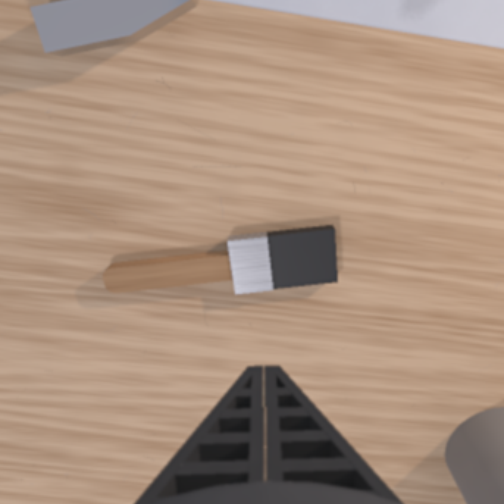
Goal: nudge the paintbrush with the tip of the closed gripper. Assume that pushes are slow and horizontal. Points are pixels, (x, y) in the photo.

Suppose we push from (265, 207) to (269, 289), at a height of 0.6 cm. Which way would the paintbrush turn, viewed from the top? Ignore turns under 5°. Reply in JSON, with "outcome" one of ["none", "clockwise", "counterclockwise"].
{"outcome": "clockwise"}

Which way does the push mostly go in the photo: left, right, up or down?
down
